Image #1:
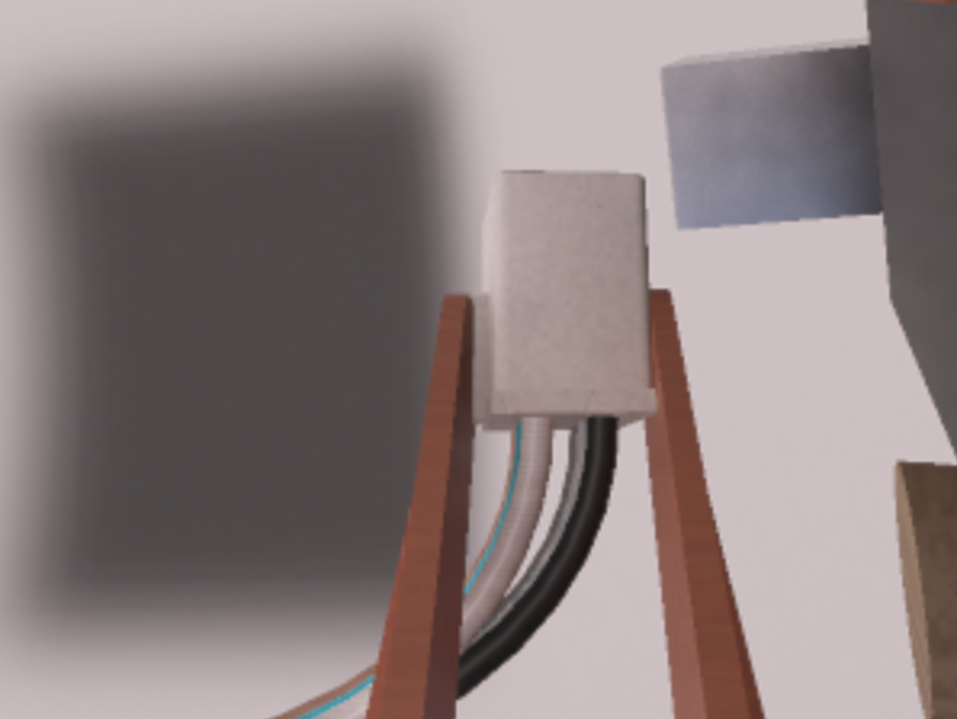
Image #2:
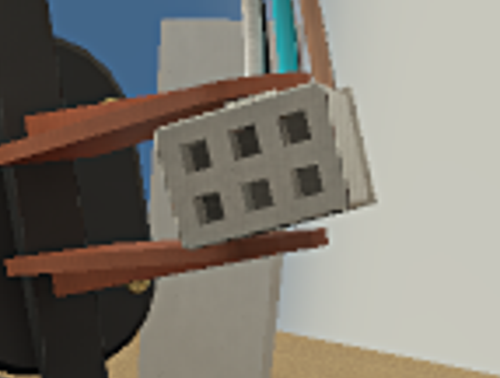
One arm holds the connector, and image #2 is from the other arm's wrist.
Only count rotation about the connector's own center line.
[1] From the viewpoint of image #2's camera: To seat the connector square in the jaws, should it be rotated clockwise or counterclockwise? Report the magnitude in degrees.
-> Clockwise, 7°
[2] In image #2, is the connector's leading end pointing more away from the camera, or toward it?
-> Toward
